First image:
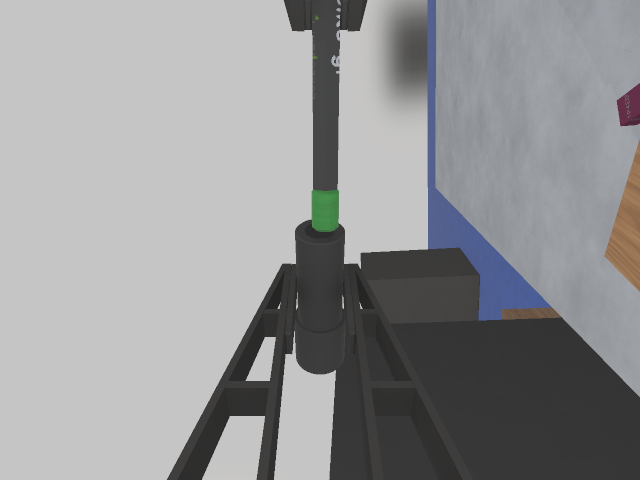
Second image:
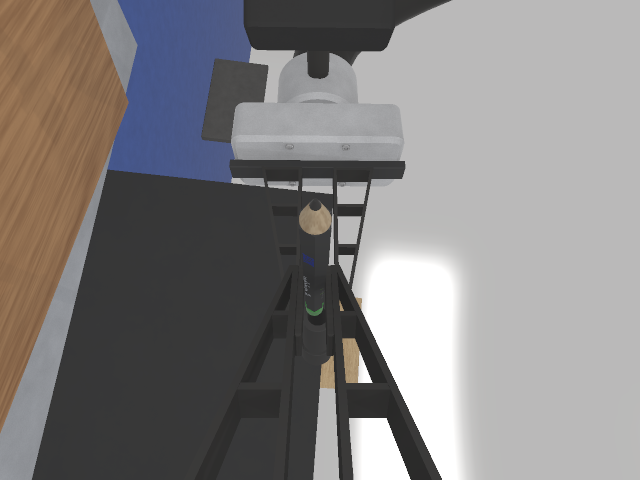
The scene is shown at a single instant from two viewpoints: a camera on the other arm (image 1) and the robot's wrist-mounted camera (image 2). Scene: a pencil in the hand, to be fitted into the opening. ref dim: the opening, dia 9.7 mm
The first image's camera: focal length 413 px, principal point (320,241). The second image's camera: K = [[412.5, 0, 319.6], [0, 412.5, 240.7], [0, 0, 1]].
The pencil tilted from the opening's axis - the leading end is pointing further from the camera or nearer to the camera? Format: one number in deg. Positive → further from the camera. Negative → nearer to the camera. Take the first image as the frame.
-12
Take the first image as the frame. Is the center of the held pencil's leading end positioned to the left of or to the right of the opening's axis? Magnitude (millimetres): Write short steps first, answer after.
Leading end at (325,228), opening at (320,230)
Gap along the axis ≈ 2.5 mm
Pushed straight in, it lands at (325,235)
Its miss has a component of 5.1 px to the right
Scale that way ≈ 3.26 px/mm
Offset = 5.1 / 3.26 = 1.6 mm
So: 1.6 mm right
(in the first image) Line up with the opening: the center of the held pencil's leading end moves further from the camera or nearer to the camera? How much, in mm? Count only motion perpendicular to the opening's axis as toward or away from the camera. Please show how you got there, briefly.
The first image: leading end at (325,228), opening at (320,230)
The second image: leading end at (314,307), opening at (317,315)
Let g be the gap along the axis, d the offset away from the first image's camera, and s the offset to the right in the first image
s ≈ 1.6 mm
In the first image it looks 0.4 mm out along the axis: 0.85 g + 0.52 d = 0.4
In the second image it looks 3.8 mm out along the axis: 0.35 g - 0.94 d - 0.01 s = 3.8
Solving: g = 2.4 mm, d = -3.2 mm
So: 3.2 mm further
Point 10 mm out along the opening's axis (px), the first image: (320,201)
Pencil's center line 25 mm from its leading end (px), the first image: (325,143)
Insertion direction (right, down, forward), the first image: [0.00, 0.84, 0.55]
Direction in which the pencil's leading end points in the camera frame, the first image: [0.00, 0.94, 0.35]
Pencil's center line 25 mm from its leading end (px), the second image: (314,297)
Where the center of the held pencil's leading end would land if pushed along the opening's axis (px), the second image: (314,309)
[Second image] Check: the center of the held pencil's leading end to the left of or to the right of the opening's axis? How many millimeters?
1.6 mm left
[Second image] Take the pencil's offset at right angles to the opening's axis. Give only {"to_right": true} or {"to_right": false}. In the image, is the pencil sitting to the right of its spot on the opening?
{"to_right": false}
